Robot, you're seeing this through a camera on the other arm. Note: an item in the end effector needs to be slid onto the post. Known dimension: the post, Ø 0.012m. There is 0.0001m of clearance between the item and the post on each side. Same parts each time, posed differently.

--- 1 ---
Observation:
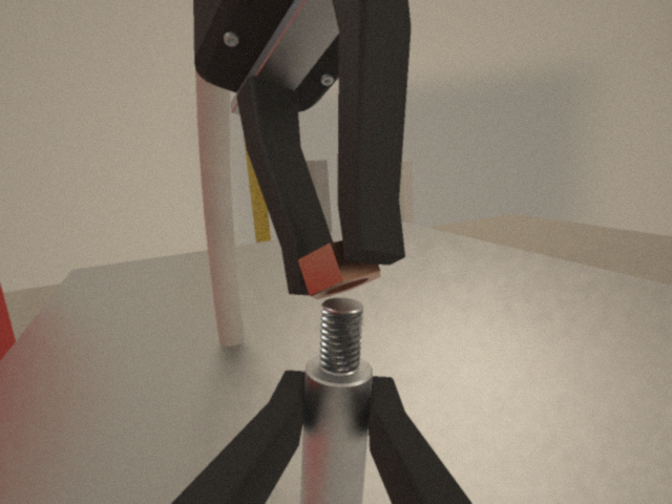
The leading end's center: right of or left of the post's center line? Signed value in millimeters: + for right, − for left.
0.8

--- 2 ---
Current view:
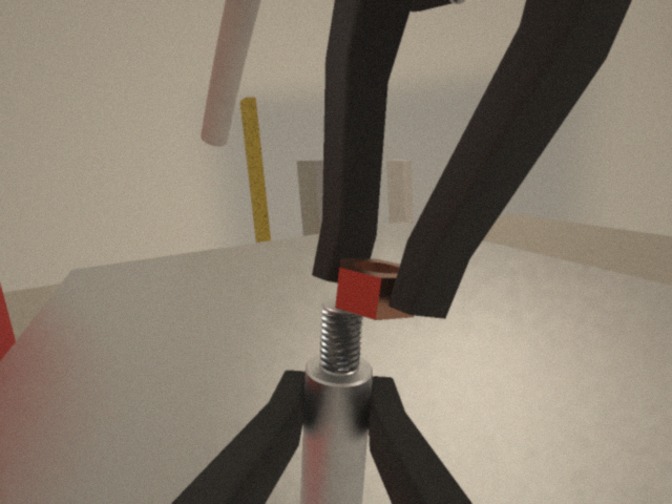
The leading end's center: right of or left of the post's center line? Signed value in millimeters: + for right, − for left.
8.0

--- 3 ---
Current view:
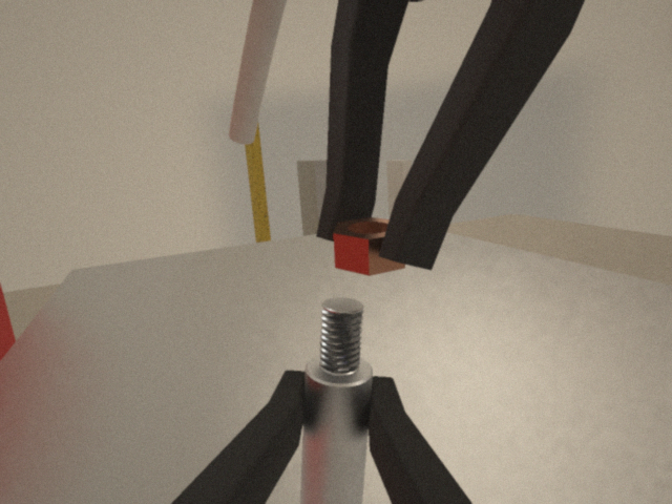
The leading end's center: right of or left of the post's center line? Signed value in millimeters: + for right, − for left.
6.9

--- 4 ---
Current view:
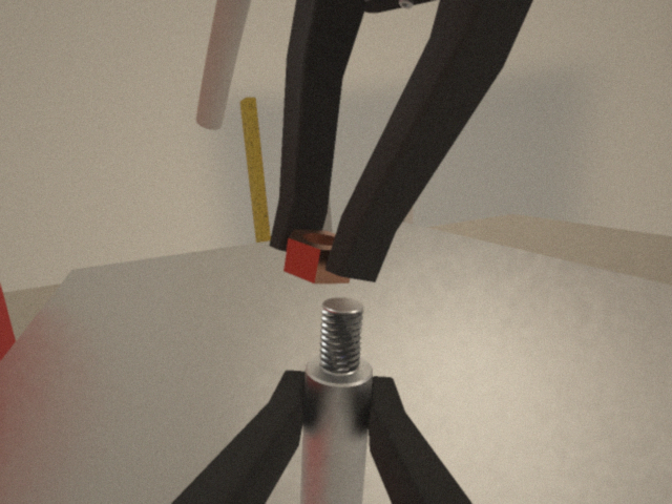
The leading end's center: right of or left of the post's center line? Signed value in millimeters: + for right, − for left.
-7.7

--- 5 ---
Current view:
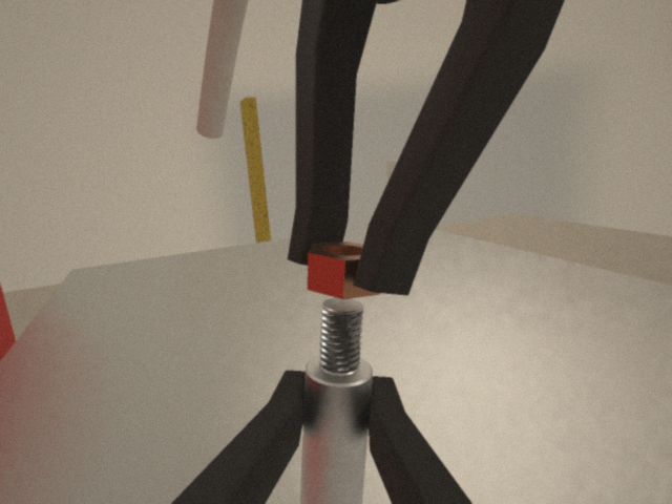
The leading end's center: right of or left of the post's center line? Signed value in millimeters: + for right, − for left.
0.0

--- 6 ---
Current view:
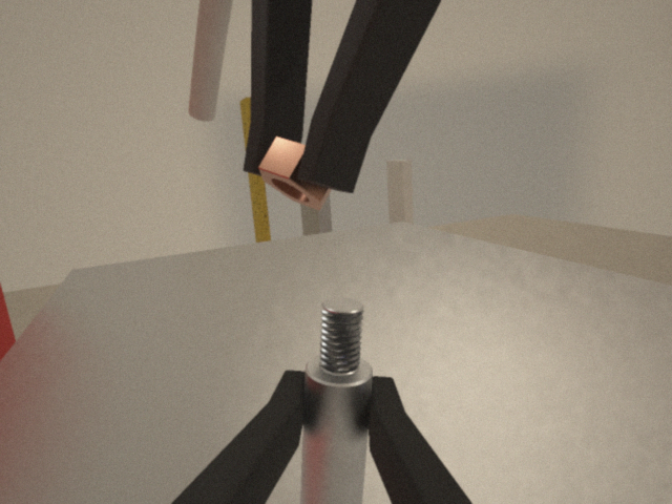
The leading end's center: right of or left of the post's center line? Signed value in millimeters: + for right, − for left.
-16.0

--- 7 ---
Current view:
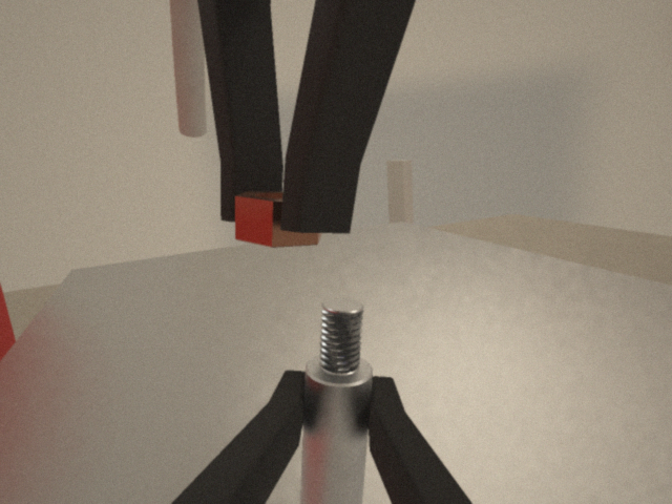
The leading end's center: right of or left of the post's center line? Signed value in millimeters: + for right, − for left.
-16.8

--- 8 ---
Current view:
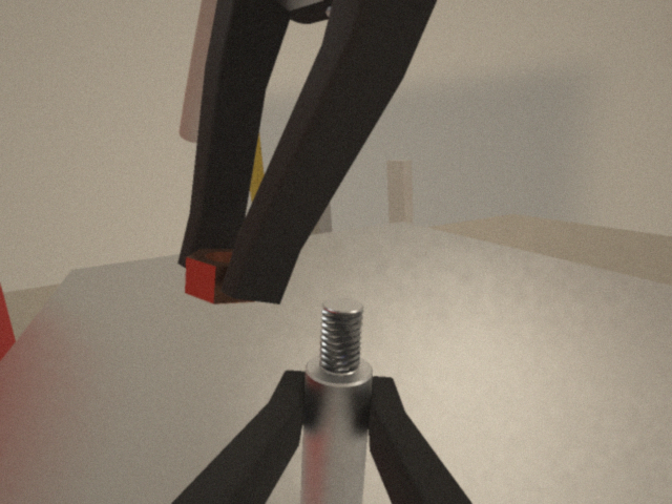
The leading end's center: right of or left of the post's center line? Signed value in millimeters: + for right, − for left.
-32.4
